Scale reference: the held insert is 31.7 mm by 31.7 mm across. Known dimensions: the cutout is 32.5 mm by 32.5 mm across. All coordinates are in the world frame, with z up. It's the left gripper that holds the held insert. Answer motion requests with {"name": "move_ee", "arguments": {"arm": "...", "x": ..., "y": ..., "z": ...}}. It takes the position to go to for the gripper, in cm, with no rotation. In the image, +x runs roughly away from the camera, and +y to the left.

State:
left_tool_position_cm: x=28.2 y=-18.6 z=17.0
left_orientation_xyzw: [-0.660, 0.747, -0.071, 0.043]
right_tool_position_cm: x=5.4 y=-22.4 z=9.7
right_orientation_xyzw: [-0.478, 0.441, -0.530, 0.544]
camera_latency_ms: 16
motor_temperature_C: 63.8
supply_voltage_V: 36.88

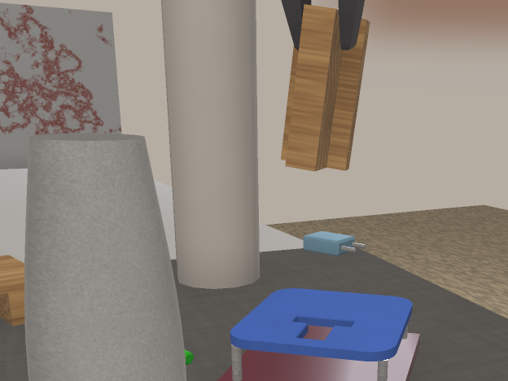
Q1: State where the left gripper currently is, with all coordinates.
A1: x=28.2 y=-18.6 z=17.0
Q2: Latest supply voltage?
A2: 36.88 V
